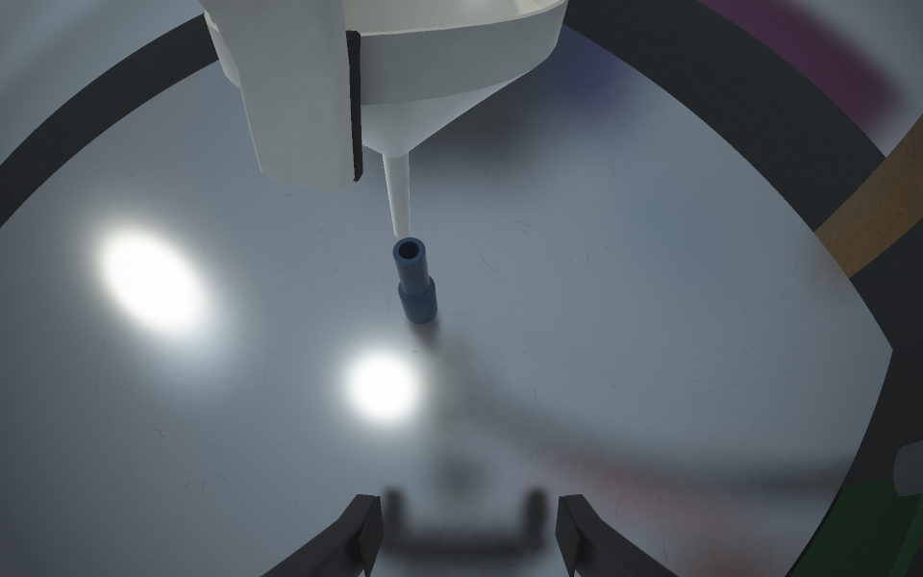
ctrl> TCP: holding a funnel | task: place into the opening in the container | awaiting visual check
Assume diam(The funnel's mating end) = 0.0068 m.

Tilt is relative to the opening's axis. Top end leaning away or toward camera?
toward
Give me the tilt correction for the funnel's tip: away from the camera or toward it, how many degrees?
Toward the camera, 2°
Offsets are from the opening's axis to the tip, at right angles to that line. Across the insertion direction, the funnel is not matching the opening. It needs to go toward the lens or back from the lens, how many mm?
Back from the lens, 2.6 mm.
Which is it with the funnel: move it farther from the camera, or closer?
Move it farther from the camera, 2.6 mm.
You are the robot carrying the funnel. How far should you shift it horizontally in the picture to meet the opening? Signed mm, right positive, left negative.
+0.9 mm
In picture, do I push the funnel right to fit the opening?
Yes
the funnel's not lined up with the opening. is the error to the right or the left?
to the left
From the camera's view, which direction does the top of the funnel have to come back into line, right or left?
Left
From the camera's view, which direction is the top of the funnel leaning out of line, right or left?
Right
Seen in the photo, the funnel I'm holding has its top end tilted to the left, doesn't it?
No
